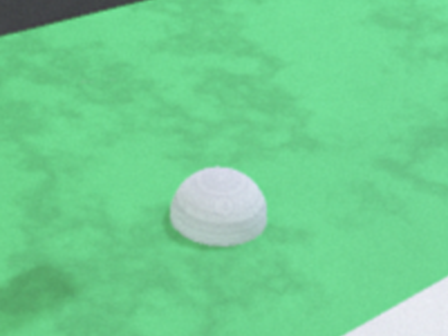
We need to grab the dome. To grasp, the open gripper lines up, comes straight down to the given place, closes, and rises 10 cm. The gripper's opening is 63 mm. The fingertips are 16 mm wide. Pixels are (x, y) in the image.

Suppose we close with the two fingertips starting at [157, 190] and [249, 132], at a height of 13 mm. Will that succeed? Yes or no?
No
